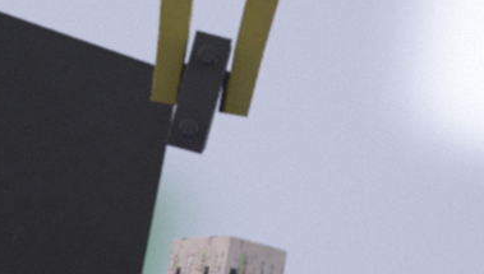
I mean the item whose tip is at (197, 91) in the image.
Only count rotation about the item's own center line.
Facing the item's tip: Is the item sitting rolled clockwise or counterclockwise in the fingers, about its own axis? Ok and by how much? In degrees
clockwise, 5°
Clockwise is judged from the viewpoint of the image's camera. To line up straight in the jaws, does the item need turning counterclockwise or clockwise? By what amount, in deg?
counterclockwise, 5°
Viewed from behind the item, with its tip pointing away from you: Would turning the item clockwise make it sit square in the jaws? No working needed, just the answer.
yes
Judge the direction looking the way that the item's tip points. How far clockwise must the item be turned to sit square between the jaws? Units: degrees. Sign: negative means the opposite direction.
5
